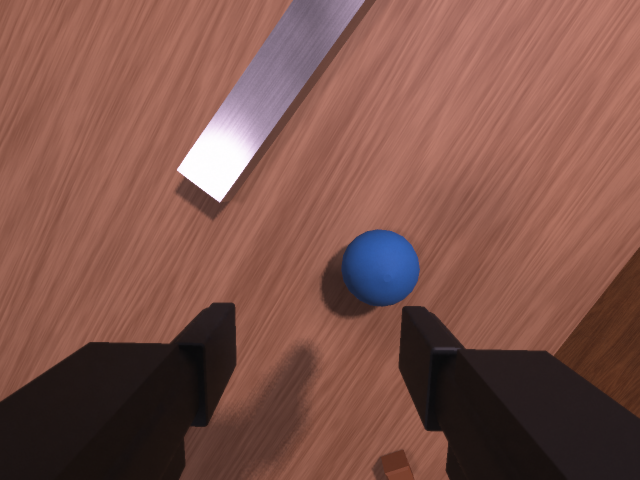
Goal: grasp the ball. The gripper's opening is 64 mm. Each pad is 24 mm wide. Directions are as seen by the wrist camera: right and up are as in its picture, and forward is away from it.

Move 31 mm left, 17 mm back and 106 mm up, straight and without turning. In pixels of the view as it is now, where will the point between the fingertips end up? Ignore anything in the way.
[225, 36]

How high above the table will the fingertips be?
104 mm

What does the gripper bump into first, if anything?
Nothing
